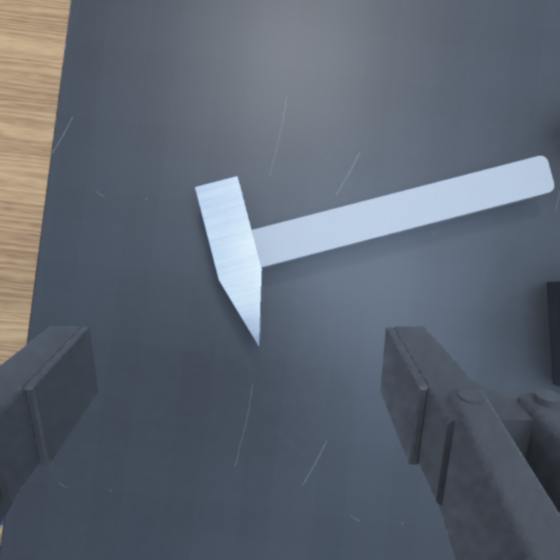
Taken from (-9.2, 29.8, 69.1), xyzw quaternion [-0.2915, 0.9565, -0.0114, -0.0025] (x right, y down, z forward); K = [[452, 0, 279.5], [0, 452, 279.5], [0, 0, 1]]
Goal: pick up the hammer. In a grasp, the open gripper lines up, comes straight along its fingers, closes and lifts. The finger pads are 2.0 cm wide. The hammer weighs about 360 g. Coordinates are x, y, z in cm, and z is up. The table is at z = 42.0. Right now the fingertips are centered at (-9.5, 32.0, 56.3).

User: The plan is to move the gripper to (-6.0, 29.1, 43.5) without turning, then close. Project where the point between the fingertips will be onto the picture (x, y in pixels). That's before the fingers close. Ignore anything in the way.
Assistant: (234, 247)

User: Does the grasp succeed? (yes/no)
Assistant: no

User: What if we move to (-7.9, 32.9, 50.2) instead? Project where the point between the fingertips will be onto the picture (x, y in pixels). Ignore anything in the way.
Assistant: (207, 335)

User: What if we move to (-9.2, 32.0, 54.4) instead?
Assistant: (237, 346)
